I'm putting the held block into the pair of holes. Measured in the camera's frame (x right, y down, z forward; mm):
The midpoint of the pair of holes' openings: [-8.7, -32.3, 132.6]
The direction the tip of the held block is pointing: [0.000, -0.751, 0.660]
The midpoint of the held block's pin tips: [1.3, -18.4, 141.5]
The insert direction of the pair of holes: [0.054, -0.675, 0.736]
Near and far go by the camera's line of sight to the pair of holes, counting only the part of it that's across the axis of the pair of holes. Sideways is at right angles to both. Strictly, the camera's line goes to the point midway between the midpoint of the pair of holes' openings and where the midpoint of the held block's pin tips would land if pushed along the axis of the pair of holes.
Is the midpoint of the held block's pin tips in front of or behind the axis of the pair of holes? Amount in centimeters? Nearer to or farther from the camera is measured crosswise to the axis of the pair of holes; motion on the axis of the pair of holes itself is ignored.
1.47 cm behind
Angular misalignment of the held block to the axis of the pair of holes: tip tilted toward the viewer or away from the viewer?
toward
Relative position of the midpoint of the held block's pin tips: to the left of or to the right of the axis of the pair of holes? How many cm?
1.22 cm right
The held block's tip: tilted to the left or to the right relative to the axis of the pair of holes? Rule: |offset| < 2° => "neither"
left
